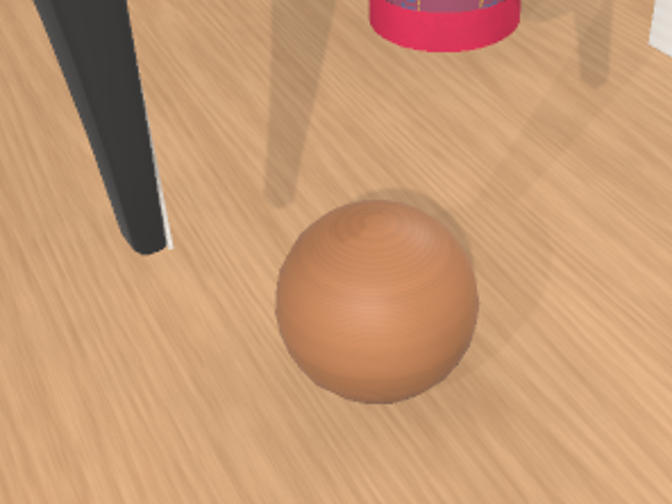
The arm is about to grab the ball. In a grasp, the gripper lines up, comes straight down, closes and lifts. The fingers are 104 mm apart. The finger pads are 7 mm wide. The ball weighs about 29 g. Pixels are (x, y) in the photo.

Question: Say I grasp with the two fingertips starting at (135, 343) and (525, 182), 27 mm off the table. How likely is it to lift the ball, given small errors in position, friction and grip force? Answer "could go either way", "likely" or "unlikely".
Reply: could go either way
